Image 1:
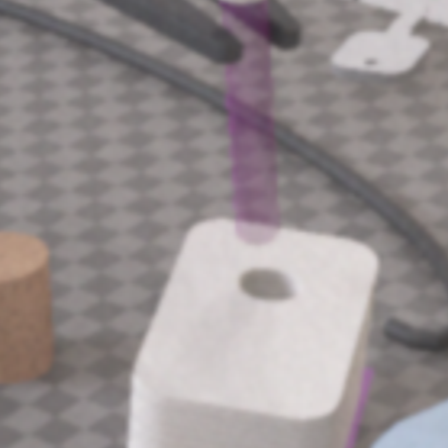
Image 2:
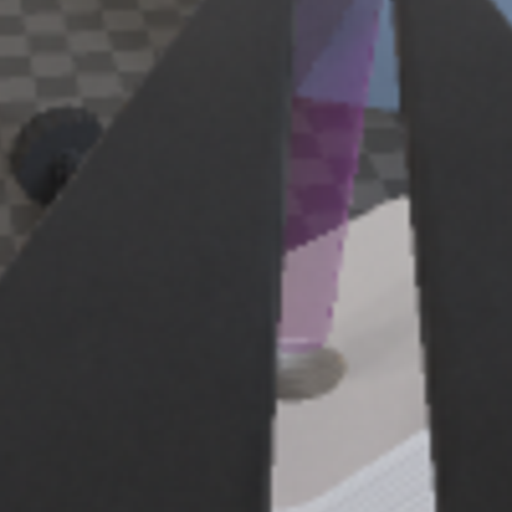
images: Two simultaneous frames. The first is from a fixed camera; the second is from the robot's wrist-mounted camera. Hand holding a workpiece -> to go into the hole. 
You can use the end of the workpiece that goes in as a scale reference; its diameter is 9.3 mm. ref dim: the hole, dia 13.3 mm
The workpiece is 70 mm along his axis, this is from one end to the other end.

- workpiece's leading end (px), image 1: (257, 234)
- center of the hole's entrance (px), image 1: (269, 284)
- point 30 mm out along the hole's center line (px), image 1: (282, 161)
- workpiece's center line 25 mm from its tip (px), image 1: (252, 135)
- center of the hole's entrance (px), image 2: (292, 368)
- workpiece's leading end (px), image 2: (290, 333)
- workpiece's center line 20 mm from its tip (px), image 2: (310, 193)
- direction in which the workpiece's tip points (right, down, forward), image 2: [-0.14, 0.91, 0.38]
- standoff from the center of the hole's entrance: 9 mm
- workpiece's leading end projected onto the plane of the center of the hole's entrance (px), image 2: (293, 394)
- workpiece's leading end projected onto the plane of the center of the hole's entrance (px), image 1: (254, 271)
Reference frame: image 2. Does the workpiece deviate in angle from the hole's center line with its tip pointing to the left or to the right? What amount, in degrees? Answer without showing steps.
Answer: 8 degrees left
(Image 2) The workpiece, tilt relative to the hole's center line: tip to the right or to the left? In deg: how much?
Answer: 8 degrees left
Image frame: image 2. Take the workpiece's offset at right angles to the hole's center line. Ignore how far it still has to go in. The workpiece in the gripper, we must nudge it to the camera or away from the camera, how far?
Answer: Away from the camera, 6 mm.
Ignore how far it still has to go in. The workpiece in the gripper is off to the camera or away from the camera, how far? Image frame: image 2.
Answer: To the camera, 6 mm.
